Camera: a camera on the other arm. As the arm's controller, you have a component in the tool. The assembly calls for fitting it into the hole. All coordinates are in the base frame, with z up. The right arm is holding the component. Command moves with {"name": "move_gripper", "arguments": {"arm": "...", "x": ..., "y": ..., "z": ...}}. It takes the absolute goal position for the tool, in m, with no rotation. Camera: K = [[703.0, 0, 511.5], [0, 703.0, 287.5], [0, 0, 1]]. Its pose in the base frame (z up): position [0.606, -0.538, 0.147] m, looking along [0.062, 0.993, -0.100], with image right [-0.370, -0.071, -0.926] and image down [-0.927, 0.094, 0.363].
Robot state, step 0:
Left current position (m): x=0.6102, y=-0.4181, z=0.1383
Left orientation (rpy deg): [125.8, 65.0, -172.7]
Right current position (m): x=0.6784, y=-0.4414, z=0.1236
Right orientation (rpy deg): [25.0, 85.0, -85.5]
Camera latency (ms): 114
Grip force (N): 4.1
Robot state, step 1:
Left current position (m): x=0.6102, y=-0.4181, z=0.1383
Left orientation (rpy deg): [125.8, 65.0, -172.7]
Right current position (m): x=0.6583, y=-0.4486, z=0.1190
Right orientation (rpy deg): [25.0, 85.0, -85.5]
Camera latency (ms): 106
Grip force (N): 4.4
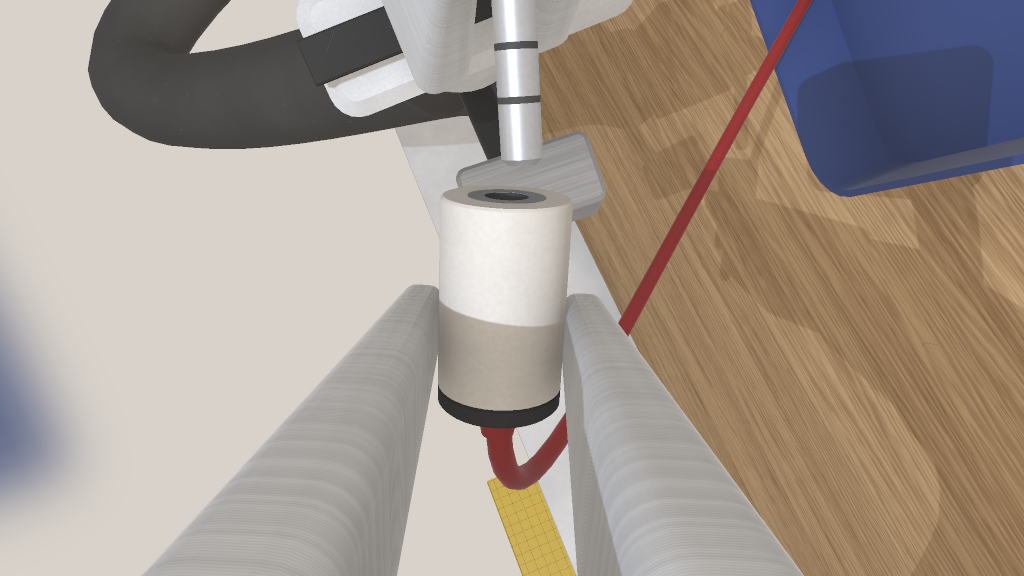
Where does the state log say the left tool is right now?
x=0.6102, y=-0.4181, z=0.1383

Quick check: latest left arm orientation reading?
[125.8, 65.0, -172.7]

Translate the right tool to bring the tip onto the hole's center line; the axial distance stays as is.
{"name": "move_gripper", "arguments": {"arm": "right", "x": 0.6588, "y": -0.4495, "z": 0.1212}}
